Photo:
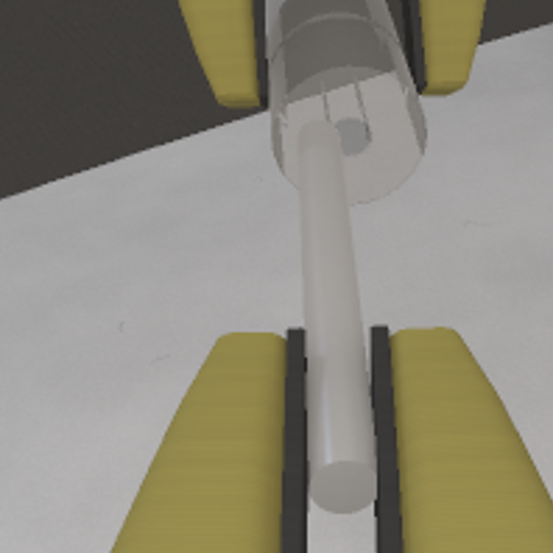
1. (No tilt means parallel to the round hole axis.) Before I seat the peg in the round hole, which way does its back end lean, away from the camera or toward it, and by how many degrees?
Toward the camera, by 4 degrees.

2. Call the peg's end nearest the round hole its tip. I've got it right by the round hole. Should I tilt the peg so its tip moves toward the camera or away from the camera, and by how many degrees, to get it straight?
Tip toward the camera, 4°

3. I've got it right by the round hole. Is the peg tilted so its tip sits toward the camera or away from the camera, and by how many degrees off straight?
Tip away from the camera, 4°

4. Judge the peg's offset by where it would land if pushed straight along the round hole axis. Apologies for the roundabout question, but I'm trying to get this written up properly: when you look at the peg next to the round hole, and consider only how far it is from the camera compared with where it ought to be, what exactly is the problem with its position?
It's too close to the camera

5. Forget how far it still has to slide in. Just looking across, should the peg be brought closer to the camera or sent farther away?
farther away

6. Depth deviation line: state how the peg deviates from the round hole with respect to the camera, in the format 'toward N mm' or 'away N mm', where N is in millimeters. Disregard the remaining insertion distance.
toward 5.3 mm

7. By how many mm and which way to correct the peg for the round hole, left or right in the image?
3.5 mm right
